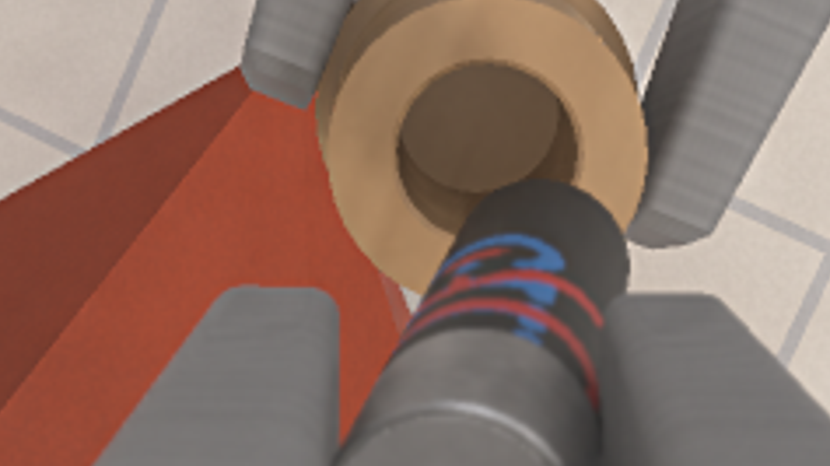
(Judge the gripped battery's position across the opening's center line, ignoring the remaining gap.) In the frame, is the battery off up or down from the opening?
down

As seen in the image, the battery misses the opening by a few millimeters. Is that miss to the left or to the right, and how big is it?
To the right, 2.9 mm

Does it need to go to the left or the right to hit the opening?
left

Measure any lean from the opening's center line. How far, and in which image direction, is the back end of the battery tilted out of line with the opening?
9° to the left
